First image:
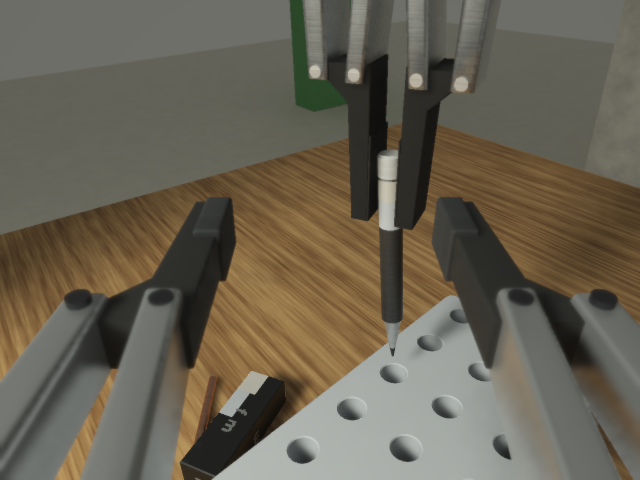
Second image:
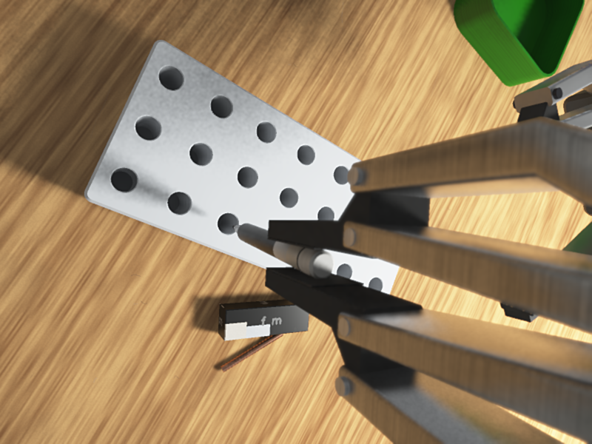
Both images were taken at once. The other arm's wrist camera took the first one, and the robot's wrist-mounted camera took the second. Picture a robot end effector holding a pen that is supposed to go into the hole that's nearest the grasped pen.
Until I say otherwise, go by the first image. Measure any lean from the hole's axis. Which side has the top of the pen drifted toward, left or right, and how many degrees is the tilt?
Left, 3°

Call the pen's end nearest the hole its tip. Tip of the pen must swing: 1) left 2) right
1

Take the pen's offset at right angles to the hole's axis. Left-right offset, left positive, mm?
1.0 mm

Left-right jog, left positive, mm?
-1.0 mm
